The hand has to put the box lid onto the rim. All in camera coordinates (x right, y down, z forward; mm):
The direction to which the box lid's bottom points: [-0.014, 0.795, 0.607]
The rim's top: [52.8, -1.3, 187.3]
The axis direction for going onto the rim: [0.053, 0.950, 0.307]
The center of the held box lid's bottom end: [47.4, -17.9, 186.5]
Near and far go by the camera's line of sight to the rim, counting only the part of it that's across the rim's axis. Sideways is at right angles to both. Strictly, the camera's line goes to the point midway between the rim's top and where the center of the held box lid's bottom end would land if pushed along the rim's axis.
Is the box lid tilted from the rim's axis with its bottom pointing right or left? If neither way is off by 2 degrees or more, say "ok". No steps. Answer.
left
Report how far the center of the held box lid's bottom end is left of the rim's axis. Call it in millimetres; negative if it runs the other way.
5.6
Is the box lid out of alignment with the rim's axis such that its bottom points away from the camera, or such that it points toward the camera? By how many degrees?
away, 18 degrees
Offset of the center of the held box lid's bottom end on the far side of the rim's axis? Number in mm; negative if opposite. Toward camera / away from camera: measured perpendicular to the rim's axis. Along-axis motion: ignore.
3.0
